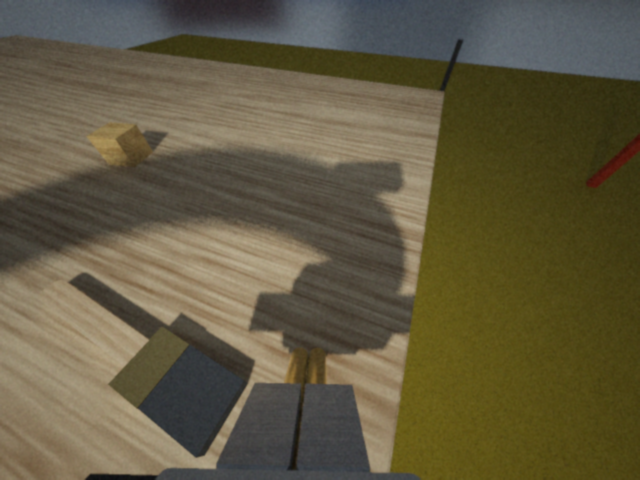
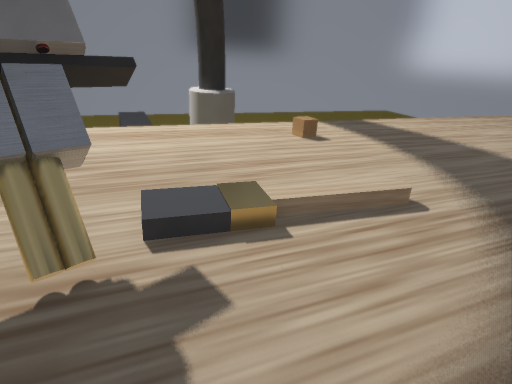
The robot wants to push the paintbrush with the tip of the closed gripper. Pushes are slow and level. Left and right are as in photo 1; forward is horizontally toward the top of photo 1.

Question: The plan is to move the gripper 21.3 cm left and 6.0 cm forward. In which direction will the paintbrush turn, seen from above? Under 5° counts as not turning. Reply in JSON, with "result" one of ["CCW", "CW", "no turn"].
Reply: {"result": "no turn"}

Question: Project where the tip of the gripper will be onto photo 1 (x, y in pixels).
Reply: [51, 277]
